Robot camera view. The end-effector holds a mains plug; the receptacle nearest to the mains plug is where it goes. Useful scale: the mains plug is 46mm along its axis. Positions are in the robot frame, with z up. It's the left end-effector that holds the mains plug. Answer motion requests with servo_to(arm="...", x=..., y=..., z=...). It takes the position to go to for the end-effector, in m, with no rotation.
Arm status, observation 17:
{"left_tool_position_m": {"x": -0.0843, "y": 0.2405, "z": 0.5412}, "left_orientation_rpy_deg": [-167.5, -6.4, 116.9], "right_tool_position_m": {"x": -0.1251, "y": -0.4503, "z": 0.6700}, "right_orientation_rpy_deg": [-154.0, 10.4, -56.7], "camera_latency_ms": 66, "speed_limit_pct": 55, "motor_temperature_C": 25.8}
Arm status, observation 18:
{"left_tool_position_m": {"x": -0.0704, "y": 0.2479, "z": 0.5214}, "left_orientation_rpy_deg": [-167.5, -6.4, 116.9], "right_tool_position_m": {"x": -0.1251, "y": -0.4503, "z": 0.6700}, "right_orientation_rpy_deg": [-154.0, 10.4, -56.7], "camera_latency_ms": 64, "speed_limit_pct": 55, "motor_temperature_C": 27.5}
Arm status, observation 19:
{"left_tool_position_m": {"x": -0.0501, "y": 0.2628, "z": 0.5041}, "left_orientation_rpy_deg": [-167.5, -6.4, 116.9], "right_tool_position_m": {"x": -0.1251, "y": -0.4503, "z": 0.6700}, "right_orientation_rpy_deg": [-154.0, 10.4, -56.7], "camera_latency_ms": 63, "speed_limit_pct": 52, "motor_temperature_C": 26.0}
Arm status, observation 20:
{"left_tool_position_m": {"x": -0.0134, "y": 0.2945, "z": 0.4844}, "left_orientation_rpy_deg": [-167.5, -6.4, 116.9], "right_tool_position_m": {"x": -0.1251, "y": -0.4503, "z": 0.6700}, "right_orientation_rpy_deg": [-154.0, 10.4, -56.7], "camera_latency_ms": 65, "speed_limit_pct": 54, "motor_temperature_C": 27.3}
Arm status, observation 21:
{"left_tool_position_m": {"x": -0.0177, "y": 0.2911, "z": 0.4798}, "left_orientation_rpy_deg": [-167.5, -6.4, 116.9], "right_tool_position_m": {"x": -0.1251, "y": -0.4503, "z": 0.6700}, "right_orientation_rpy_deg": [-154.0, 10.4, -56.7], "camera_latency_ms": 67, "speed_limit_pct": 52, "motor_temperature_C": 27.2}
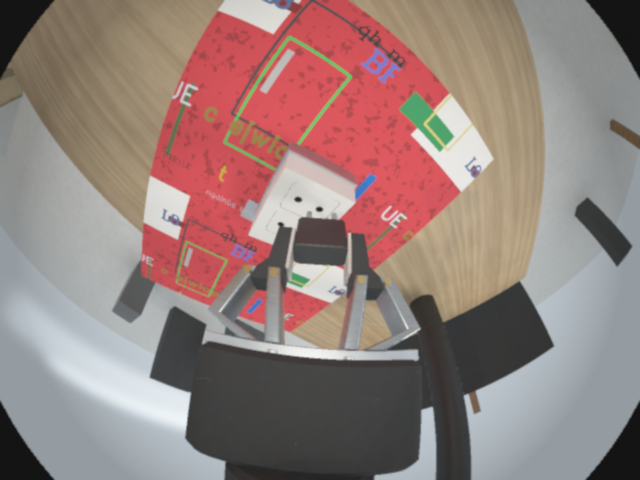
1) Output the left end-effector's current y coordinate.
0.2911 m
